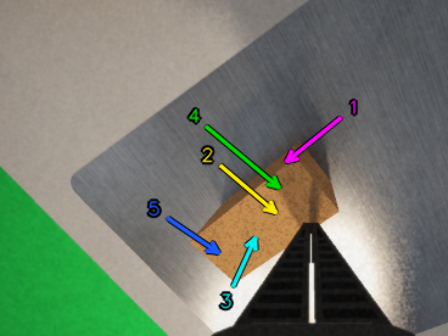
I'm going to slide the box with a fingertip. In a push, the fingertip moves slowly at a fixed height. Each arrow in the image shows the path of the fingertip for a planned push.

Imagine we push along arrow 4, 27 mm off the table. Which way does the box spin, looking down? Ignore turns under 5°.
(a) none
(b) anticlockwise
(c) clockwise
c
